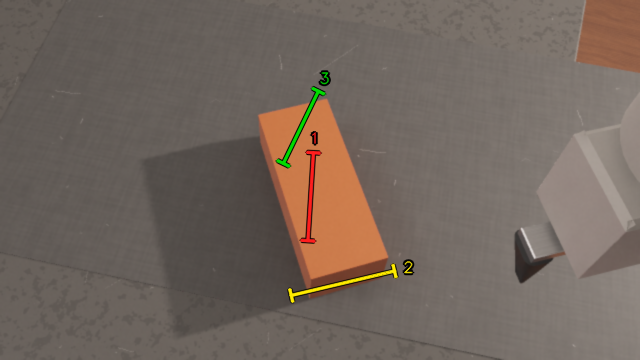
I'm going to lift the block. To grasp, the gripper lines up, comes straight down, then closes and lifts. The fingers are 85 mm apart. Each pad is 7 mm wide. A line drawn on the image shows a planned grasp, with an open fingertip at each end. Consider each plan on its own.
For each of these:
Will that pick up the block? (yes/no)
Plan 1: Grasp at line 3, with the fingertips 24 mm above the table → no
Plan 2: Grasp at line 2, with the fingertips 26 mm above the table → no
